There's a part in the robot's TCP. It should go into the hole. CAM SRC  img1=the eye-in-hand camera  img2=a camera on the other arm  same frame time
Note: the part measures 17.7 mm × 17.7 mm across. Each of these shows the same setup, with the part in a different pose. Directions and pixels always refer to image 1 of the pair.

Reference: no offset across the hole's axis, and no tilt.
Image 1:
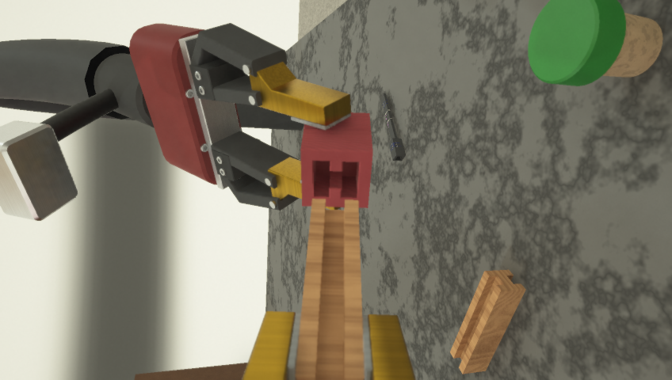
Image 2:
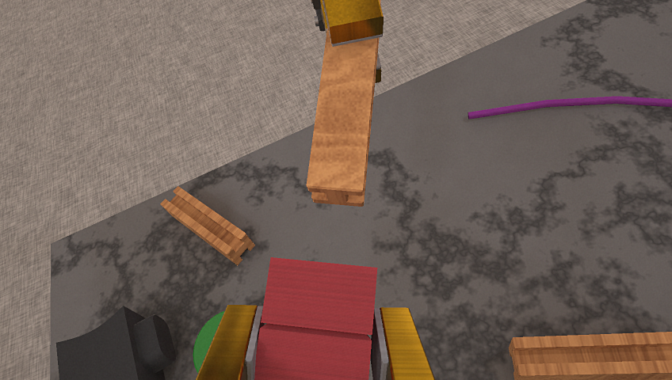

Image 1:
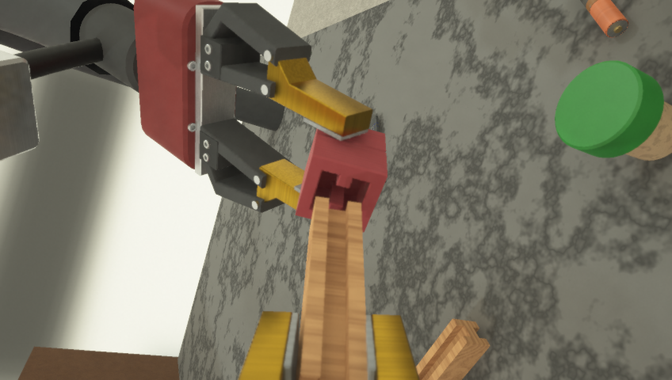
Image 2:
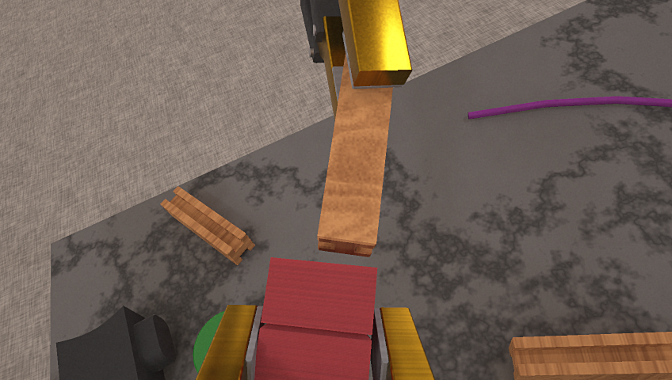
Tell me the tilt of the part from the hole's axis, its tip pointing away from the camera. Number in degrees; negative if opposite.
-2
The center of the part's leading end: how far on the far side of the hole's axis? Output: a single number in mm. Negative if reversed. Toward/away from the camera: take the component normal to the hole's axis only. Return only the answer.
4.4
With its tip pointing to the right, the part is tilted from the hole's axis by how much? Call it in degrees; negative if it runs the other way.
-3
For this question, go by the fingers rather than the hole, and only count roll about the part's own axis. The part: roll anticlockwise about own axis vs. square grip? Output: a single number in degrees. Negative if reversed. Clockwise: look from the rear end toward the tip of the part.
-8
